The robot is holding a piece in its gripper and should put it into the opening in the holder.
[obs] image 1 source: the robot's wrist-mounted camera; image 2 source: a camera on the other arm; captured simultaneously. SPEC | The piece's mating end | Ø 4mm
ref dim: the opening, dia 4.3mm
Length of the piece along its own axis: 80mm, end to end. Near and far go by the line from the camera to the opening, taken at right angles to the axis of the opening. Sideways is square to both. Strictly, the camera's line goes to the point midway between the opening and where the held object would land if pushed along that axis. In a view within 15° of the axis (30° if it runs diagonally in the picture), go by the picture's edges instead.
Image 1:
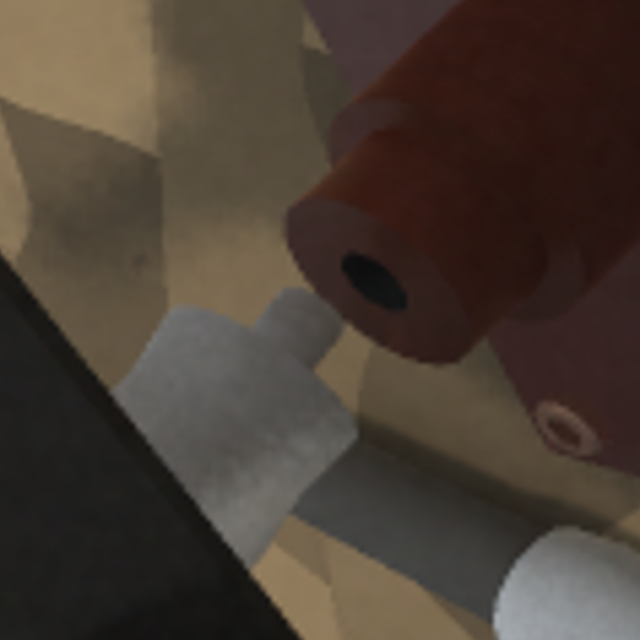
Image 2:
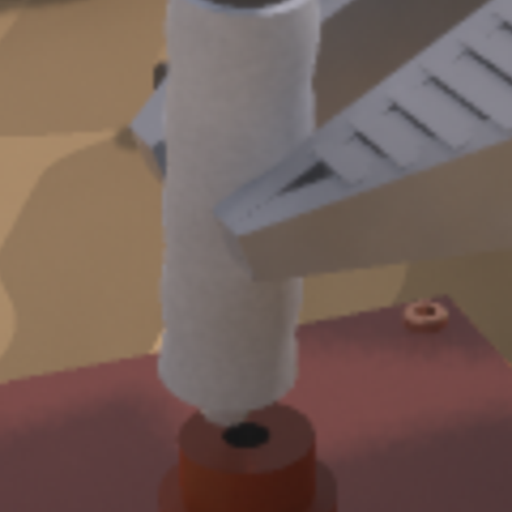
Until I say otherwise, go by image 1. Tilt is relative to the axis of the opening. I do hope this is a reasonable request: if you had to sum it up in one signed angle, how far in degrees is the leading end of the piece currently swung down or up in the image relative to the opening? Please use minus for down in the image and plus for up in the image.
+7°
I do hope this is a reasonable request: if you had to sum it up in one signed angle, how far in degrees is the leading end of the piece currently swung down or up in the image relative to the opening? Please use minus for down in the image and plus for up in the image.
+7°
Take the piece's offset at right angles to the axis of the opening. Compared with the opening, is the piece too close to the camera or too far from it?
Too far
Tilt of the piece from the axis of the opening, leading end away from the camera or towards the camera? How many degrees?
4° towards
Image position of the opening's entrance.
[374, 282]
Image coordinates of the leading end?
[314, 308]
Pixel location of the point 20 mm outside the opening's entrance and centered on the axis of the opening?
[117, 523]
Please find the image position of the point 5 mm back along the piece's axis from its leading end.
[259, 376]
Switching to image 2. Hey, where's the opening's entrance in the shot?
[246, 435]
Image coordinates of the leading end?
[225, 411]
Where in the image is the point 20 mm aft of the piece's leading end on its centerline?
[234, 223]
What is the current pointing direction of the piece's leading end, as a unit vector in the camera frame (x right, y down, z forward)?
[0.00, 0.84, 0.54]
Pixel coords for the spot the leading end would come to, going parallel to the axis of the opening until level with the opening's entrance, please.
[226, 438]
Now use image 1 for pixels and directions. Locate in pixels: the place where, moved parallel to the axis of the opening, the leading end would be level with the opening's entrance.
[349, 275]
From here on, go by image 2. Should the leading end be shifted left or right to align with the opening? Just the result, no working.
right
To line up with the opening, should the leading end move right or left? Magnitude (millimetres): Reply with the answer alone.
1.7 mm right
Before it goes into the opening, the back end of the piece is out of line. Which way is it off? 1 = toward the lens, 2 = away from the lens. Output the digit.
1
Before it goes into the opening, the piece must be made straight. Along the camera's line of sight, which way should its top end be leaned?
Away from the camera
